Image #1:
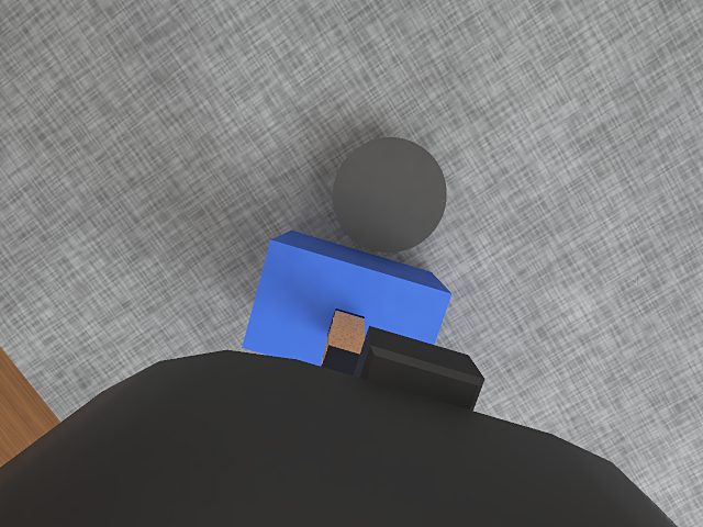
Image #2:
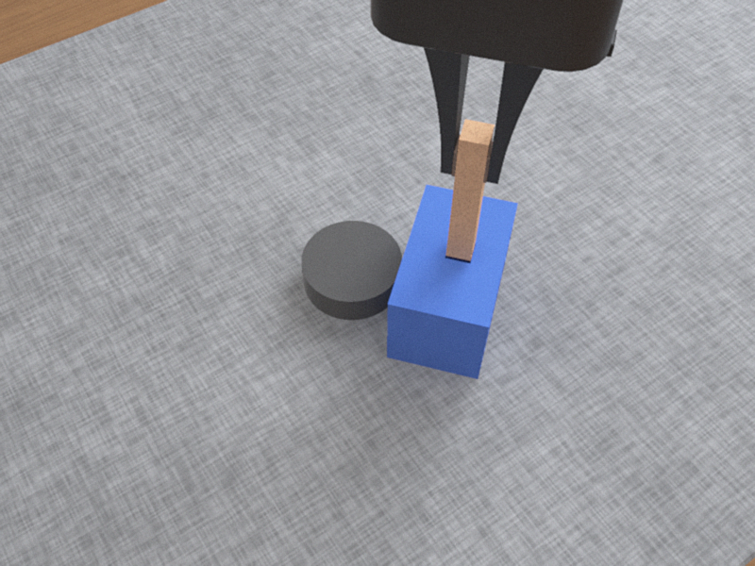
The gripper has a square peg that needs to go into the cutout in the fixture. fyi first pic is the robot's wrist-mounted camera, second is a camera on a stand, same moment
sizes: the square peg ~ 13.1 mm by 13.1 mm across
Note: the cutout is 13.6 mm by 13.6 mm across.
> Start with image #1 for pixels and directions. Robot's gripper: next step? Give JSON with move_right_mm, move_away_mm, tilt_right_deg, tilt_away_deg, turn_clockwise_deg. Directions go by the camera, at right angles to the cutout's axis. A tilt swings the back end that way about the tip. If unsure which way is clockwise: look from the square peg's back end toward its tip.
{"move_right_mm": -0.1, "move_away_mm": -0.1, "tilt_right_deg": 0, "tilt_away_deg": 0, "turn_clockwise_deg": 0}
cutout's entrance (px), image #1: (345, 326)
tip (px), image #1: (345, 328)
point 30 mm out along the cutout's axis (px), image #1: (342, 351)
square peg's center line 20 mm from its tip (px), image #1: (343, 344)
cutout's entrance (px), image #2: (460, 250)
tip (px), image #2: (460, 248)
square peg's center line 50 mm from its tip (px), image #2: (469, 184)
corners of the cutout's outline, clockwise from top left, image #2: (450, 238), (475, 243), (470, 263), (444, 258)
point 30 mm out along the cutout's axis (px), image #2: (465, 214)
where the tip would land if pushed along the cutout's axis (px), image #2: (460, 250)
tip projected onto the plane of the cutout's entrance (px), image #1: (345, 326)
